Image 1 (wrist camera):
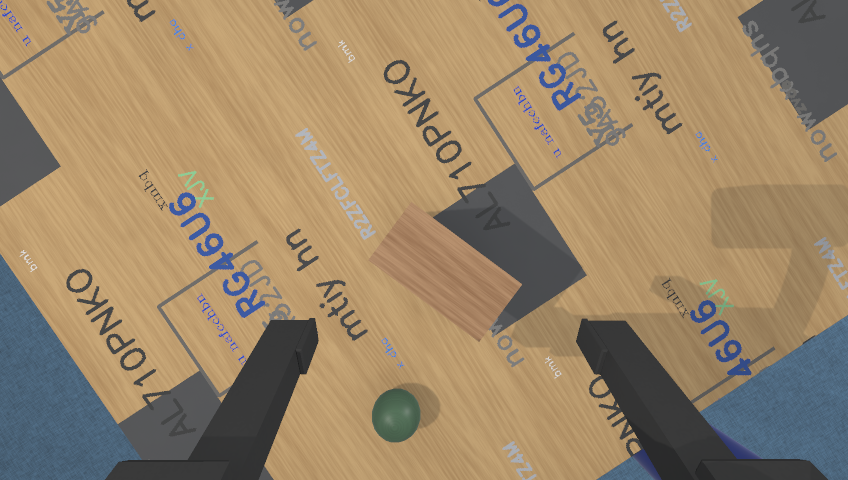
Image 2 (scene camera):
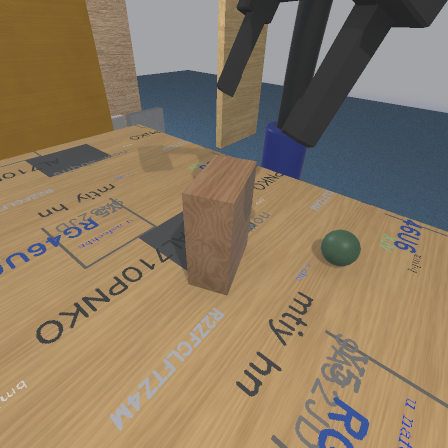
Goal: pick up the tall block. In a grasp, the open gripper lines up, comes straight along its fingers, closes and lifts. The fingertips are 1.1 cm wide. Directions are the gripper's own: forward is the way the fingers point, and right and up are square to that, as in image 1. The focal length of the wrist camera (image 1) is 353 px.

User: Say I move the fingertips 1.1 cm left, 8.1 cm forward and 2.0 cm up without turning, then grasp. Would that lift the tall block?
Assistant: No.
